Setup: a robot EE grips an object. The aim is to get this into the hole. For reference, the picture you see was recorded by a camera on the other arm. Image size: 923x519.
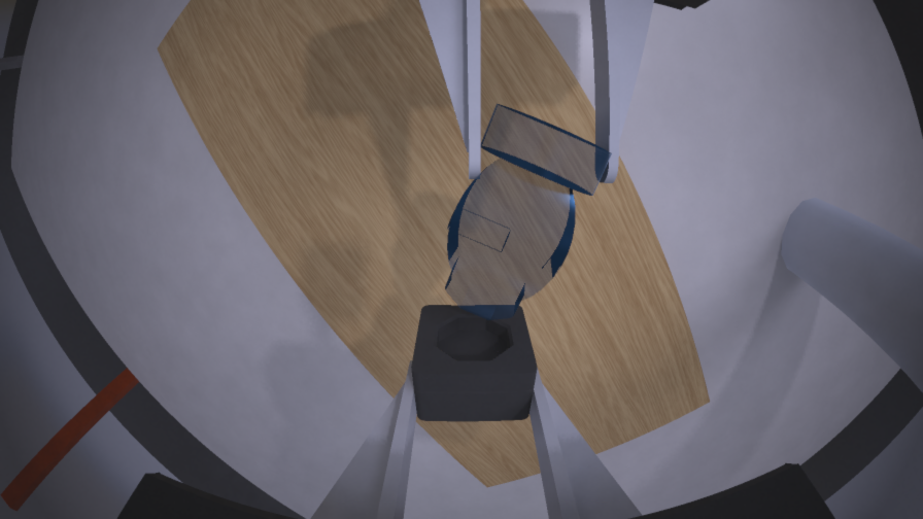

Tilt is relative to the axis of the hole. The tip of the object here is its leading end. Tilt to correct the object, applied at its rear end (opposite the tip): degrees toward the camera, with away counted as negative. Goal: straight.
2°

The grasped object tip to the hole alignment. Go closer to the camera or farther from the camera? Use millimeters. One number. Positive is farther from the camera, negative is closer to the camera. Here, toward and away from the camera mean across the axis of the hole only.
-5

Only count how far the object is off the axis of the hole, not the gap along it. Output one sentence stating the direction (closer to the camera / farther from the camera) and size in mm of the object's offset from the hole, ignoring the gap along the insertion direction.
The object is 5 mm farther from the camera.

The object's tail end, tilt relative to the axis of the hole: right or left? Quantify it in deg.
20° right

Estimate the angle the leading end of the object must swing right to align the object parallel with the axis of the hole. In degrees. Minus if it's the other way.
20

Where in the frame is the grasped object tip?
(480, 298)

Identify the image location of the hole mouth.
(473, 335)

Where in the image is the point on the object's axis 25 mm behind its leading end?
(509, 233)

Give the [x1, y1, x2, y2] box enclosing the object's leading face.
[446, 279, 511, 320]

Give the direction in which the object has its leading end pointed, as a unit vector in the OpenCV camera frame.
[-0.35, 0.86, 0.37]

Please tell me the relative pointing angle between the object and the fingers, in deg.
22

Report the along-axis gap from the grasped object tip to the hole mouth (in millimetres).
12

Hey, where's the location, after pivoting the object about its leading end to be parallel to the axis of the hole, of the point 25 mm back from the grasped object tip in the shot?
(481, 228)

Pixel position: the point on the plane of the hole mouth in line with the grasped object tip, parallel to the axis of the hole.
(479, 326)
